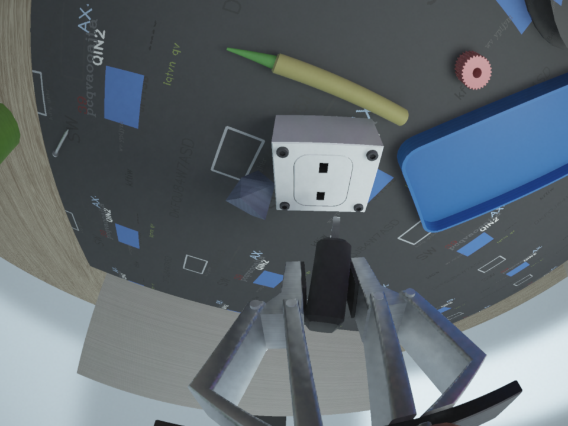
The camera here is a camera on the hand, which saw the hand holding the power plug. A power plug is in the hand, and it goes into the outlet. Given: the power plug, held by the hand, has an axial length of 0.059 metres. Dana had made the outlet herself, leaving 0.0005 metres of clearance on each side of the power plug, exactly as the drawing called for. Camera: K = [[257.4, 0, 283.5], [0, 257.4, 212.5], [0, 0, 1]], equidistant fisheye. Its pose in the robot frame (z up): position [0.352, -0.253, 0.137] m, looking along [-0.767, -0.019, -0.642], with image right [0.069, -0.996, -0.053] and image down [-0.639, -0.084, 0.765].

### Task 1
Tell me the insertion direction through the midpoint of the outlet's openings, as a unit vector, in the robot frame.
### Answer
[0.00, 0.00, -1.00]
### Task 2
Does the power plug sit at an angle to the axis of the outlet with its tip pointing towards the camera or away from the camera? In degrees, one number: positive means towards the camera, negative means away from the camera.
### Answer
6.1
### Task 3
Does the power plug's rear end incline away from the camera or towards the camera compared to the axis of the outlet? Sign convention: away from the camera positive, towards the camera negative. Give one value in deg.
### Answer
6.1
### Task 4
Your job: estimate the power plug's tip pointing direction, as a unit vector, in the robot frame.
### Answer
[0.14, -0.13, -0.98]
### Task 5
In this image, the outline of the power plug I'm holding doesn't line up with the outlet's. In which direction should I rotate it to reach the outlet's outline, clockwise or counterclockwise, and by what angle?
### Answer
Clockwise, 2.4°.
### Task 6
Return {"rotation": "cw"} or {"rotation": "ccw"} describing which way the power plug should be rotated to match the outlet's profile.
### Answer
{"rotation": "cw"}
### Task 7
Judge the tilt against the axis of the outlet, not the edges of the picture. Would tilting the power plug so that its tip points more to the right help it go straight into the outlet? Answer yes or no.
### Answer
no
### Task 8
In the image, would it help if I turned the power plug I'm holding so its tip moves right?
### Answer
No
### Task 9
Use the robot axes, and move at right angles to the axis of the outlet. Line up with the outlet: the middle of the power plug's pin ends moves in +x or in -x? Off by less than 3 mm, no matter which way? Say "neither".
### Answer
+x
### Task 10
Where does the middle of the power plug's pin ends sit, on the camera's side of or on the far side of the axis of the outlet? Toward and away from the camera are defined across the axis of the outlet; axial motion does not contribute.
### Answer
far side
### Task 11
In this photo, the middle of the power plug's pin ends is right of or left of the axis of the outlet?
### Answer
right
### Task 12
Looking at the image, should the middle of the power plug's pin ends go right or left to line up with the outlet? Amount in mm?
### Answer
left, 5.3 mm
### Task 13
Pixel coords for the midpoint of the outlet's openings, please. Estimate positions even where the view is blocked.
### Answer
(321, 182)
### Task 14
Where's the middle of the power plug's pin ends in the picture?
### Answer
(334, 228)
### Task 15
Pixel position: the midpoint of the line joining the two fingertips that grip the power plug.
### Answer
(325, 277)
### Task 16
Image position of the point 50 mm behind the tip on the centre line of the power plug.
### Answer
(324, 310)
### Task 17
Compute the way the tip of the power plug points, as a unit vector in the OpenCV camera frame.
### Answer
[0.19, -0.83, 0.52]
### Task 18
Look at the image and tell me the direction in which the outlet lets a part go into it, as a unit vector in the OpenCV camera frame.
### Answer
[0.05, -0.76, 0.64]
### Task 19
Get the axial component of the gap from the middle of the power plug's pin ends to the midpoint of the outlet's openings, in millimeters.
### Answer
14.9 mm
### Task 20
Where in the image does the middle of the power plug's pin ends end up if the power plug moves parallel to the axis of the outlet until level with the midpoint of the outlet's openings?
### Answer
(333, 210)
